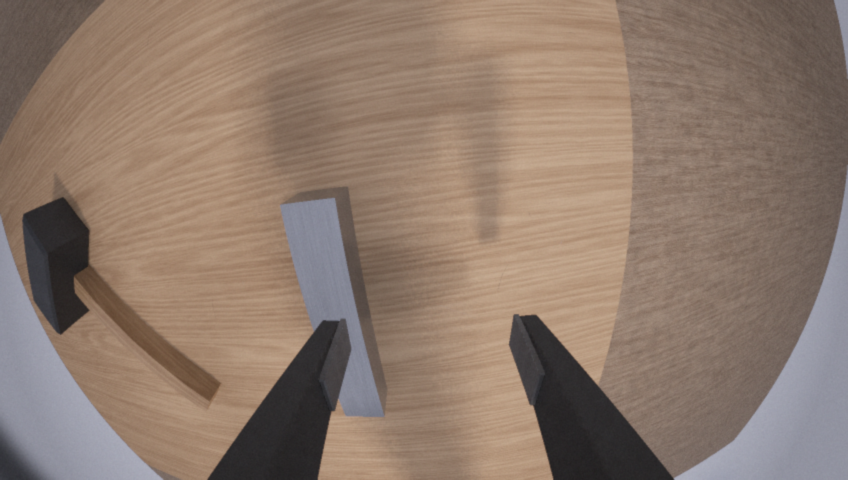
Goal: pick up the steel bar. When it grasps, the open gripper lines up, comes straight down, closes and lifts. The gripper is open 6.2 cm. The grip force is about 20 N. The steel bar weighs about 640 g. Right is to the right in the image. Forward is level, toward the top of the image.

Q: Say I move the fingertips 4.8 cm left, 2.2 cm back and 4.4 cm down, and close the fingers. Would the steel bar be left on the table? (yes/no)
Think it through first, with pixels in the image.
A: Open fingertips: [288, 312] and [396, 314]
Their height above the table: 0.6 cm
Way in: clear.
The fingers overlap it by 1.7 cm from their tips.
Width at the pads: 2.5 cm
Once gripped, the pads press on it head-on.
Weight: about 640 g
Center of mass: [343, 321], 0.1 cm horizontally from the middle of where it's gripped
The pads can hold that.
Answer: no
